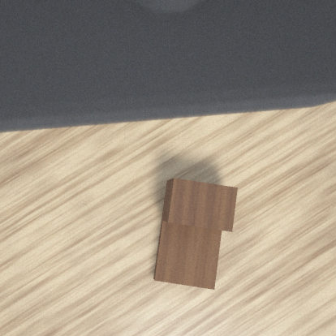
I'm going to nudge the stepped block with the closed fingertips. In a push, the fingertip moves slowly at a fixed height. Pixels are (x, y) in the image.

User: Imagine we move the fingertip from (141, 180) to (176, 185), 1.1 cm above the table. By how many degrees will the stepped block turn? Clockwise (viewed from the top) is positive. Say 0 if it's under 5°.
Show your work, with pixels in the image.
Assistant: In the image, it goes mostly right.
The center of mass is at (195, 217).
The push's line passes above the center of mass.
Pushing right, above the center of mass, turns it clockwise.
Answer: 13
